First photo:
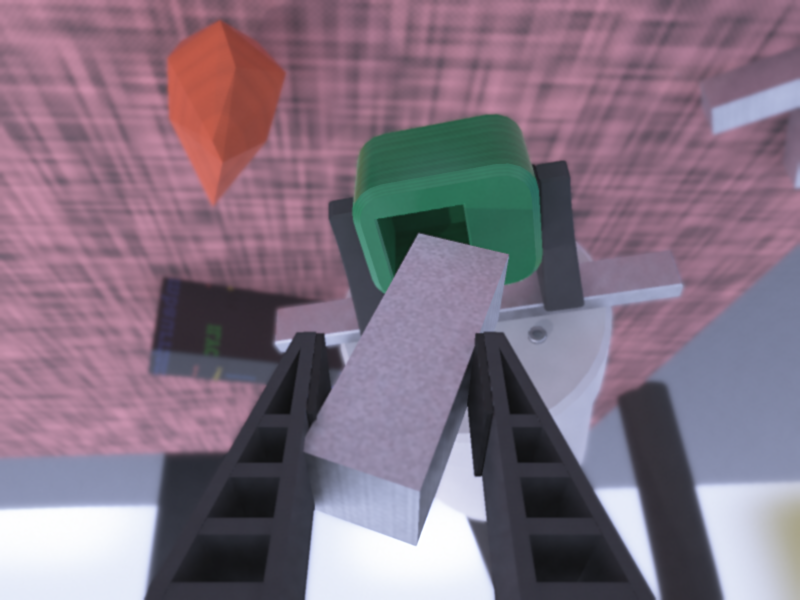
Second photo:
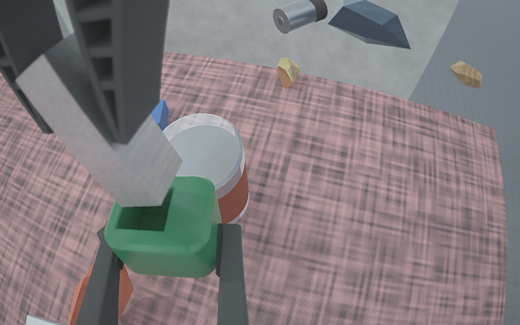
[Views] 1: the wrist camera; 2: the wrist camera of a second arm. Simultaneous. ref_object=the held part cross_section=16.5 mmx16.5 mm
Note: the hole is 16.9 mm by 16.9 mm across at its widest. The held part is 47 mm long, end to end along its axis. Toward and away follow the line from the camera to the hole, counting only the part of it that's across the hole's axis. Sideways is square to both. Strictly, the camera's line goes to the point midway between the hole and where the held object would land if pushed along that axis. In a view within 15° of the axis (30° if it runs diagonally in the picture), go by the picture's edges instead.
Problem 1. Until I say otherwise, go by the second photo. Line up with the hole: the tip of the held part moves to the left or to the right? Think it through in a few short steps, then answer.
Leading end at (151, 184), hole at (144, 207)
Gap along the axis ≈ 11.2 mm
Pushed straight in, it lands at (161, 206)
Its miss has a component of 15.6 px to the right
Scale that way ≈ 3.0 px/mm
Offset = 15.6 / 3.0 = 5.2 mm
Answer: Left

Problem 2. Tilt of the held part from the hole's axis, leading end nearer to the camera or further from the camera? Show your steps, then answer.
If it were straight, the held part would be seen about 45° from end-on
It's seen about 60° from end-on
Its back end leans 60 - 45 = 15° further from the camera, so its leading end points nearer to the camera
Answer: Nearer

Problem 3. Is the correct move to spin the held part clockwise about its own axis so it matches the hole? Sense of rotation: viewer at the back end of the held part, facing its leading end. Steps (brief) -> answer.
Across its leading end, its midline runs from (139, 206) to (162, 164)
Matched to the hole, that would run from (144, 205) to (158, 165)
So it's rolled about 12° clockwise
Answer: No

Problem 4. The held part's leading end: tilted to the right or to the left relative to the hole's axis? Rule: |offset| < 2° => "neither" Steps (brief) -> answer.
Leading end at (151, 184)
30 mm back along its center line: (88, 104)
If it were straight, that would be at (118, 98)
The difference has a component of 30.8 px to the left
At about 4.08 px/mm, that's 30.8 / 4.08 = 7.5 mm
Its back end leans asin(7.5 / 30) = 14° that way, so its leading end points to the right
Answer: Right

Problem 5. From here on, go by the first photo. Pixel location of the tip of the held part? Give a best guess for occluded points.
(459, 278)

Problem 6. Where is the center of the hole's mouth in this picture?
(427, 246)

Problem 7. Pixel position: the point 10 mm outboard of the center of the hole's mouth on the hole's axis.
(428, 280)

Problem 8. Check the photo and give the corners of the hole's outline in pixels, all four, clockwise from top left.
(376, 220), (463, 205), (474, 270), (395, 282)

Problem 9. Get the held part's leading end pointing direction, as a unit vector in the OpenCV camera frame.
[0.35, -0.66, 0.66]

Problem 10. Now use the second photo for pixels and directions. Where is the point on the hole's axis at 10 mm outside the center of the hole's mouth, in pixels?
(134, 187)

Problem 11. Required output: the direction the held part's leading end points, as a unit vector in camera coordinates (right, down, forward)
[0.36, 0.69, 0.63]

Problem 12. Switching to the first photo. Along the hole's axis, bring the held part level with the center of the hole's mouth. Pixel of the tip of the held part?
(455, 239)
